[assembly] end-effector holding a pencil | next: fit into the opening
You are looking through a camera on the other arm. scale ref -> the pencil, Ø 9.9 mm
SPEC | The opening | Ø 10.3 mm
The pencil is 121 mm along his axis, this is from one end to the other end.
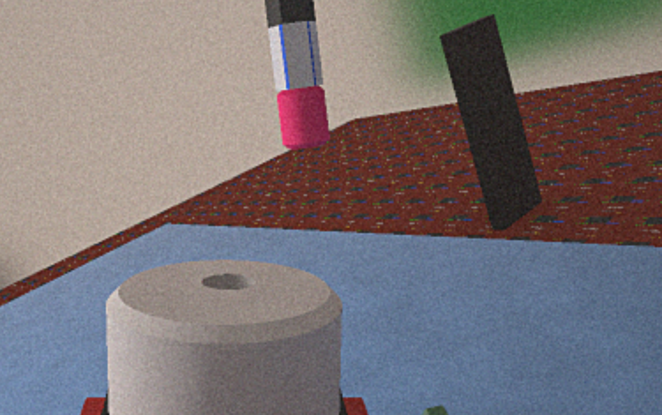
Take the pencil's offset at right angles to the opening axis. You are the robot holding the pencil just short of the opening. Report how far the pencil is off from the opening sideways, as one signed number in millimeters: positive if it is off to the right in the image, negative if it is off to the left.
+15.4 mm
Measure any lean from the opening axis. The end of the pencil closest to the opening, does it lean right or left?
It leans right.
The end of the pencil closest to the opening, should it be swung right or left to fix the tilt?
It should be swung left.
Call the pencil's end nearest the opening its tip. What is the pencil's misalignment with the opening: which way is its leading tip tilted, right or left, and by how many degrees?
Right, 7.9 degrees
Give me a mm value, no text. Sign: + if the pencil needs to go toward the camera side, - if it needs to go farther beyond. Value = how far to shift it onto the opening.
15.8
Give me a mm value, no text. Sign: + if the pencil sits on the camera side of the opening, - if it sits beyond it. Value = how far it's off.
-15.8
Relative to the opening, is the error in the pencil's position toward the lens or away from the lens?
Away from the lens
